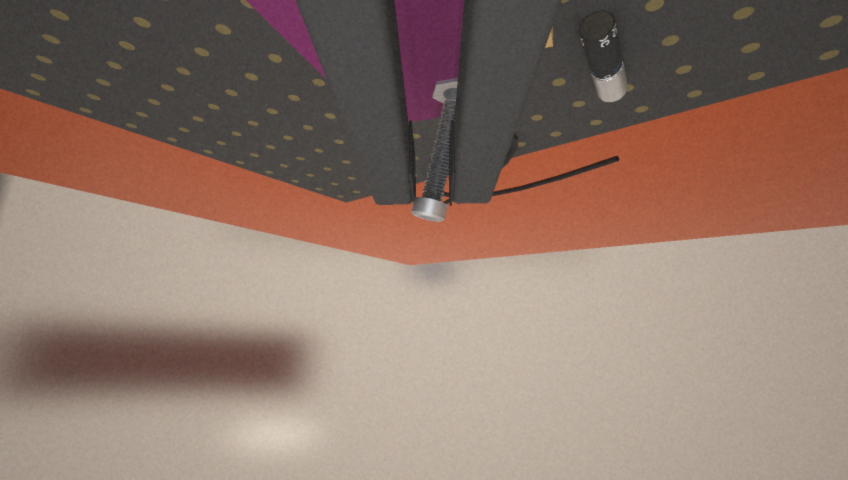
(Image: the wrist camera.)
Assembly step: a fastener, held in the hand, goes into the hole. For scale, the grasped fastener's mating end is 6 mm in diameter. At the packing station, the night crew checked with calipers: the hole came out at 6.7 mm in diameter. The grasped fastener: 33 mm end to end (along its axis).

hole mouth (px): x=454, y=94
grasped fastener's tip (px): x=454, y=103
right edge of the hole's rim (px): x=465, y=94
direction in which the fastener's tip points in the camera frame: [0.23, -0.97, 0.09]
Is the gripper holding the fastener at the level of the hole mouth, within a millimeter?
no
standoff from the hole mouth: 7.2 mm
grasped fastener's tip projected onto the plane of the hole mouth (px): x=455, y=80
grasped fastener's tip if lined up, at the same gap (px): x=453, y=116
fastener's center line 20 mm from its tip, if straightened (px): x=450, y=171
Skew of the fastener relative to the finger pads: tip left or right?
right
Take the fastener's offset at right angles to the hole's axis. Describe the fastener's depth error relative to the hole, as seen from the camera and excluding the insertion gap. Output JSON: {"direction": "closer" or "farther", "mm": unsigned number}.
{"direction": "closer", "mm": 7.0}
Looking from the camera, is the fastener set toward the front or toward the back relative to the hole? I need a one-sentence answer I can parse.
It is set toward the front.
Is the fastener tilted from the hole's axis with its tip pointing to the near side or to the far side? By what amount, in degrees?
7° to the near side
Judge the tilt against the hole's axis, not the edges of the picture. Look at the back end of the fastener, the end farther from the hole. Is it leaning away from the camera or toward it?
Away
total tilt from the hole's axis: 12°
